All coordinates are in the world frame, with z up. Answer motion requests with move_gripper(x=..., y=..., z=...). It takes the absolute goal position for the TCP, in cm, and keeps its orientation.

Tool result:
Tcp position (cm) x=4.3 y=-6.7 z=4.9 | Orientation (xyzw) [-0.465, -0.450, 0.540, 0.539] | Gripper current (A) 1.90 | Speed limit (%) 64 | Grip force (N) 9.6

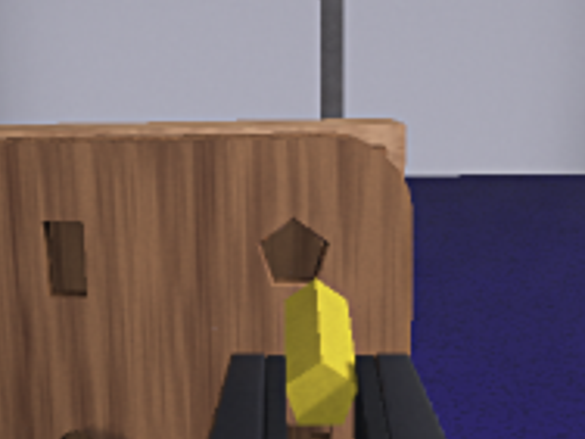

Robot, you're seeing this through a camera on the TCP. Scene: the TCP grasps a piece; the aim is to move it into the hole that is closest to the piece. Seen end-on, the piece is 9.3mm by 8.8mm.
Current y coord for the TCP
-6.7
